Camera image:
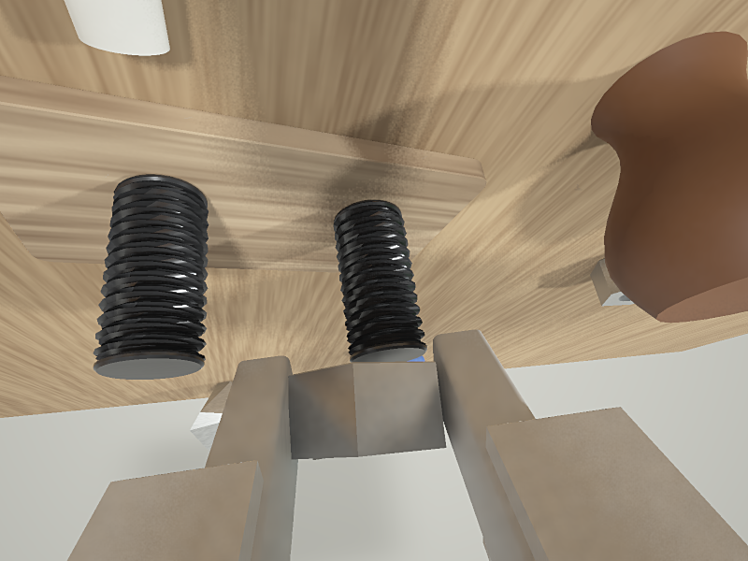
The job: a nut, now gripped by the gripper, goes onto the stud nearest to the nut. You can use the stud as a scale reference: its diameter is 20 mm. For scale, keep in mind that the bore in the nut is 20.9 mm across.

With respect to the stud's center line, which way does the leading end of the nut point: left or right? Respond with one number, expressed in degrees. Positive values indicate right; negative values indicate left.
4
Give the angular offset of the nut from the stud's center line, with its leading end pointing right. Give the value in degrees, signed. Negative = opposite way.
4
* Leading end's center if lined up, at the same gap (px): (391, 372)
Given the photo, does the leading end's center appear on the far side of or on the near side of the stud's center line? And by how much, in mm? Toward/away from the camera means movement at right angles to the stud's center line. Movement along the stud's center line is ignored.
2.9 mm to the near side
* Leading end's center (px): (366, 373)
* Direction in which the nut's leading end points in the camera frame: [-0.07, -0.94, 0.34]
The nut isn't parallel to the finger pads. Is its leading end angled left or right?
Right
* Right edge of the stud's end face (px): (425, 352)
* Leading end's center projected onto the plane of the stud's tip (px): (365, 358)
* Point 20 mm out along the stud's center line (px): (402, 444)
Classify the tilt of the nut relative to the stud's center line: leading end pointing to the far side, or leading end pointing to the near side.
Near side
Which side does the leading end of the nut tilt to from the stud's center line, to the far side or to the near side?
Near side
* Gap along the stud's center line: 3.5 mm
